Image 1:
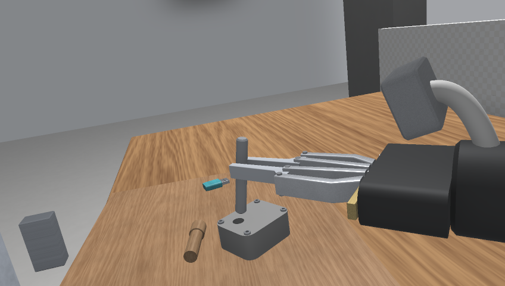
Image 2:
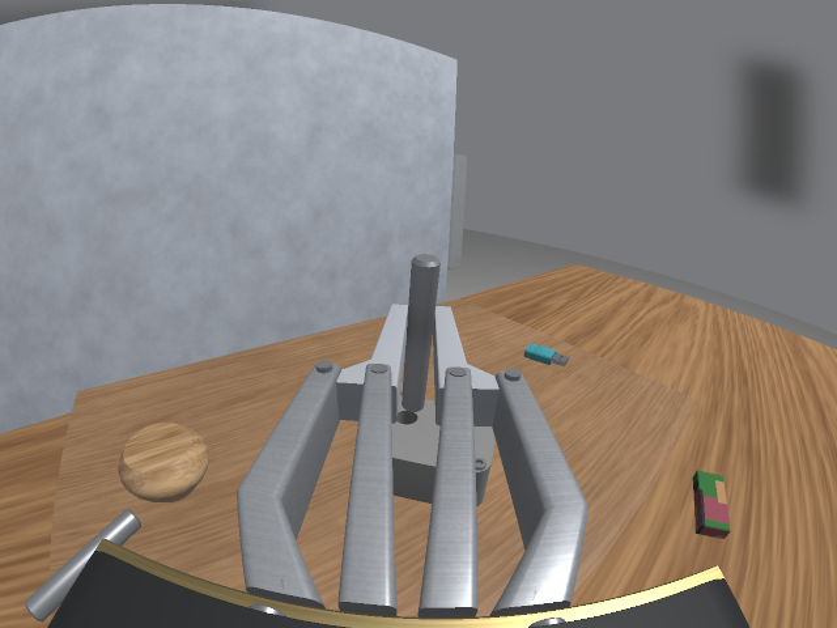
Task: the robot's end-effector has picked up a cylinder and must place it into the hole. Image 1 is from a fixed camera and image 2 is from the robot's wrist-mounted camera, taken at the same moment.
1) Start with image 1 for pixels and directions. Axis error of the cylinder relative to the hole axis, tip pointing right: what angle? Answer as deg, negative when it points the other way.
-9

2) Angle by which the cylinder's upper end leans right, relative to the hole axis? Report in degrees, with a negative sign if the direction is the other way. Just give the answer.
9

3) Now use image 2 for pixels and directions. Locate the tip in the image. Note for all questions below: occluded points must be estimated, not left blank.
(412, 406)

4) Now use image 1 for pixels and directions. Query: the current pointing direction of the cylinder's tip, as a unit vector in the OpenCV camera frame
[-0.03, 0.94, 0.33]

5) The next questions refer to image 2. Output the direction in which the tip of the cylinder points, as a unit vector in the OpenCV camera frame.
[-0.08, 0.86, 0.51]

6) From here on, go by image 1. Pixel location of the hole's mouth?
(238, 220)

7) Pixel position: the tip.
(240, 211)

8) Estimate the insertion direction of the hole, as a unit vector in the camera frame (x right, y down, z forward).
[0.13, 0.95, 0.29]

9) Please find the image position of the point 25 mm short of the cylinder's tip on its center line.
(241, 188)

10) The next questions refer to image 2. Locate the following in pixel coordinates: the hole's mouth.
(406, 417)

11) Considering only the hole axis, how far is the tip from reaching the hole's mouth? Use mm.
8.9 mm

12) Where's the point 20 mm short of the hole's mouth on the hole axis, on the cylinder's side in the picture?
(407, 384)

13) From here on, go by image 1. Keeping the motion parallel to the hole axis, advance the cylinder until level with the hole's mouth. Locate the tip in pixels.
(242, 219)

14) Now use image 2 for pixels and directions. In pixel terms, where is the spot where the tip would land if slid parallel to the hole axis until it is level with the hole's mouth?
(412, 420)

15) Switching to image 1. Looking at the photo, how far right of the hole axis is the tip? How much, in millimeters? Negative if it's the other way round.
3.8

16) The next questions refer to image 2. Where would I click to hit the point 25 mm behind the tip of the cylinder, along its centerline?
(416, 366)

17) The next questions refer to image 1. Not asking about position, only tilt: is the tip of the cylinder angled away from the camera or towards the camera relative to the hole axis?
away

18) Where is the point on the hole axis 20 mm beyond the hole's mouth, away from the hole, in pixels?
(235, 202)

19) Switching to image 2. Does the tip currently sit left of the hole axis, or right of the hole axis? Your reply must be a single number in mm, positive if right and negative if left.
3.0

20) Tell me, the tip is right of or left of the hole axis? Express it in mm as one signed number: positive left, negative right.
-3.0
